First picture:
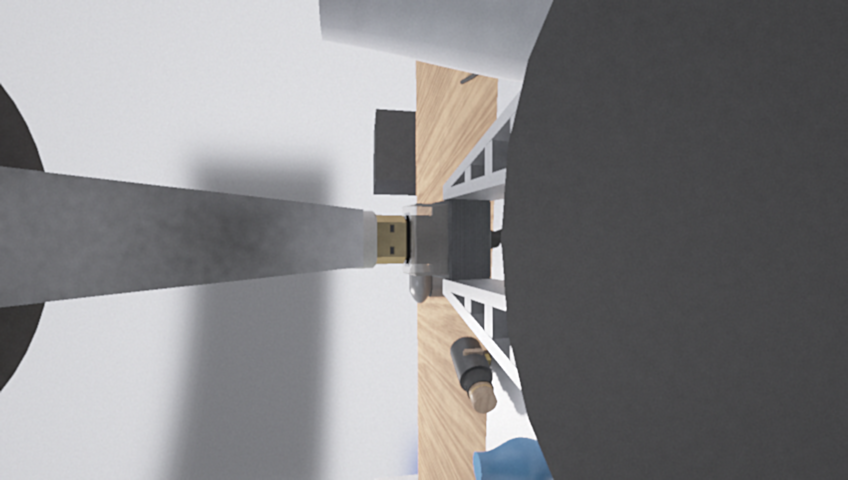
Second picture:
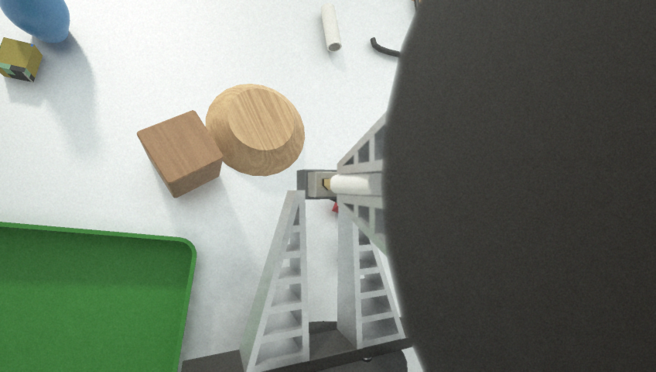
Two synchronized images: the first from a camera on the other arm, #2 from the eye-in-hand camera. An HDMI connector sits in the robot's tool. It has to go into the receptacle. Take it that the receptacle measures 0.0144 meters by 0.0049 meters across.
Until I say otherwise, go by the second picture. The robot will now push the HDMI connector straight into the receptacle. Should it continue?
Yes. It's lined up and straight, so slide it straight in.
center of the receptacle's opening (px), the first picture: [408, 239]
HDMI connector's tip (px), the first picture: [403, 239]
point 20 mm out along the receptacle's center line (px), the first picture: [339, 239]
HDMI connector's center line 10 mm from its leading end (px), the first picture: [370, 239]
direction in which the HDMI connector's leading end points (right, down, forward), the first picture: [0.93, 0.00, 0.38]
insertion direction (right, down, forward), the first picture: [0.93, 0.00, 0.38]
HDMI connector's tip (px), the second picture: [338, 184]
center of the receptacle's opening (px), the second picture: [337, 184]
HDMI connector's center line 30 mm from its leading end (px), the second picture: [375, 184]
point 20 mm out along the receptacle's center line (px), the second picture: [359, 184]
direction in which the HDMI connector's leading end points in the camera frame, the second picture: [-0.38, 0.00, 0.93]
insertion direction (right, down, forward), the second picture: [-0.38, 0.00, 0.93]
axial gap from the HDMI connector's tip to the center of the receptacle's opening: 1.4 mm
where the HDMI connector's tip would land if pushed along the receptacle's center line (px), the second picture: [337, 184]
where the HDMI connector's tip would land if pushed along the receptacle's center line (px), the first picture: [408, 239]
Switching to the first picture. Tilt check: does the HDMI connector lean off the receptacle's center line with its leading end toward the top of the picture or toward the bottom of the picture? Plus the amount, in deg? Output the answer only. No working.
0 degrees
